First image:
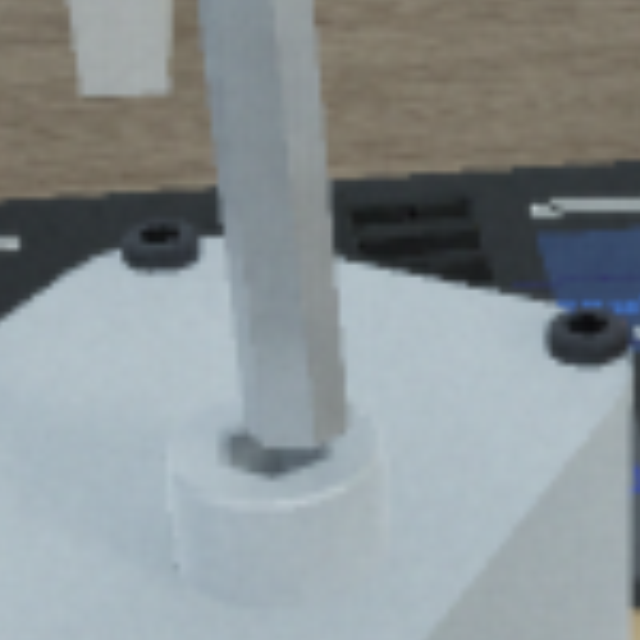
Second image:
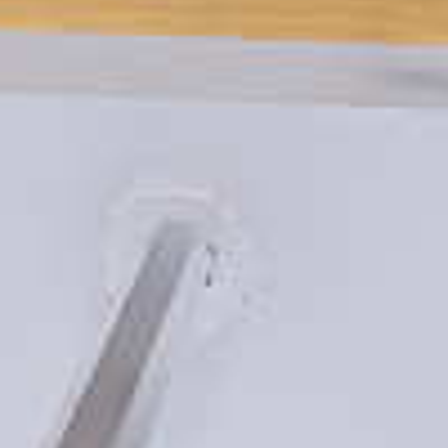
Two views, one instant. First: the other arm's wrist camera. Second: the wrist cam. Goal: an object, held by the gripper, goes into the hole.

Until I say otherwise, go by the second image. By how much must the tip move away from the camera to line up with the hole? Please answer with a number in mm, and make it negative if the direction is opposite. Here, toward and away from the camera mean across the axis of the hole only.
2.0
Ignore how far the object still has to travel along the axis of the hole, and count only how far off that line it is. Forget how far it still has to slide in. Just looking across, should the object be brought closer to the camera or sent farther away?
farther away
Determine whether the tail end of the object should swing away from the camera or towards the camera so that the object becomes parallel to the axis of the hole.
Towards
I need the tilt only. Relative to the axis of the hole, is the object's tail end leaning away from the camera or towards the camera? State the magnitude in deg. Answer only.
4.9° away
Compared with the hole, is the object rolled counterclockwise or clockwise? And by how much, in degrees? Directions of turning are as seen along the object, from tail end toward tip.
20.3° counterclockwise
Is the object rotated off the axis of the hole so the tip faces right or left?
Right
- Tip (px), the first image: (297, 432)
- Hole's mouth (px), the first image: (275, 443)
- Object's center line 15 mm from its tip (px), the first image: (276, 221)
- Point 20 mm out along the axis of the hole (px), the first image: (249, 174)
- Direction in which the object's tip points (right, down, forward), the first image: [0.01, 0.91, 0.42]
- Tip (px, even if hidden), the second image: (177, 250)
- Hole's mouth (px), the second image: (176, 265)
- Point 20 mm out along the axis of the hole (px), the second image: (159, 347)
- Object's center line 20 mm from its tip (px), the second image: (136, 346)
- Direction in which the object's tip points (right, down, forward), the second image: [0.17, -0.27, 0.95]
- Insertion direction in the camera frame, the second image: [0.07, -0.20, 0.98]
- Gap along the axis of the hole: 1.5 mm
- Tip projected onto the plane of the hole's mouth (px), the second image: (178, 245)
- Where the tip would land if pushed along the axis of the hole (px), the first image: (299, 450)
